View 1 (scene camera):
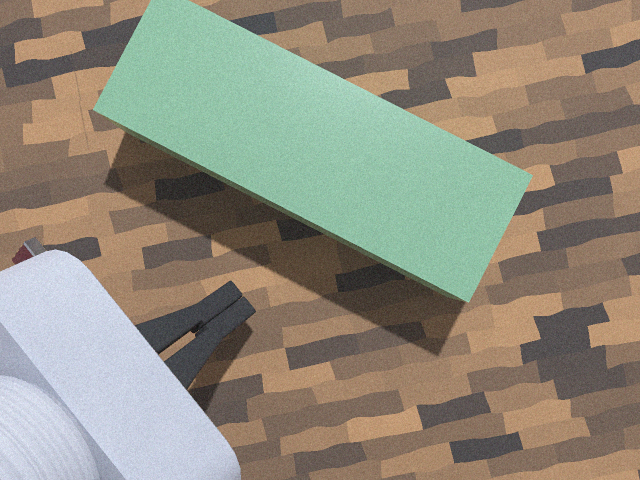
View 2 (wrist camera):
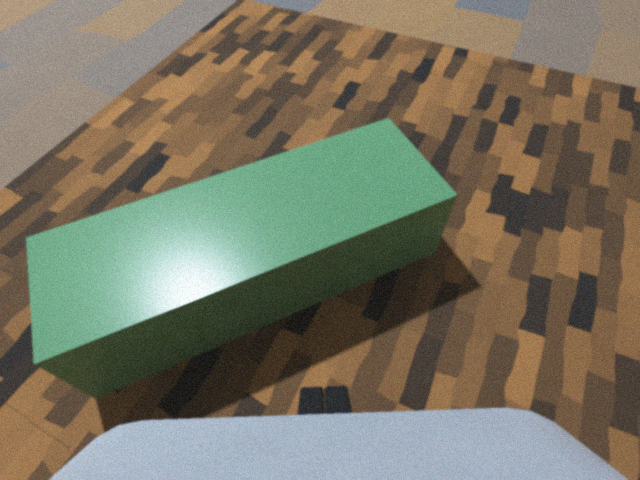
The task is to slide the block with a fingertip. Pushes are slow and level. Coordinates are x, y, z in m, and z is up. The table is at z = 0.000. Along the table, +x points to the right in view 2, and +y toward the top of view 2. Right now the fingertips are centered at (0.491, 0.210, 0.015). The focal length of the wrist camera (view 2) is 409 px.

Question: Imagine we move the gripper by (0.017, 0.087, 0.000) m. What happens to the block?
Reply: It slides, and turns counterclockwise by about 20° (seen from above).

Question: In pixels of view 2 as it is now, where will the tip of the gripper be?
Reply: (357, 221)

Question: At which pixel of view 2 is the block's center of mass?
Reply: (255, 245)

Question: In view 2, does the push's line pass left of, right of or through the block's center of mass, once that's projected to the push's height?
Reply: Right of it

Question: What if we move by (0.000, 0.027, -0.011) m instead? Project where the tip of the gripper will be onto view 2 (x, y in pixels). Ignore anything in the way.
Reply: (324, 343)

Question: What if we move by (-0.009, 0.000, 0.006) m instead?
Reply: (300, 396)

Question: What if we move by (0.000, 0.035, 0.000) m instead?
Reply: (323, 317)

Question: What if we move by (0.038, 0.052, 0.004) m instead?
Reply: (406, 277)

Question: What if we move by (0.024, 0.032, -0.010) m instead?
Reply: (376, 332)

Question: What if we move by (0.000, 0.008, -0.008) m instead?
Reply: (324, 383)

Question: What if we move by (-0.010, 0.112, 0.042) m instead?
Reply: (299, 125)

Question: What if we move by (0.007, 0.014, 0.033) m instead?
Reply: (343, 330)
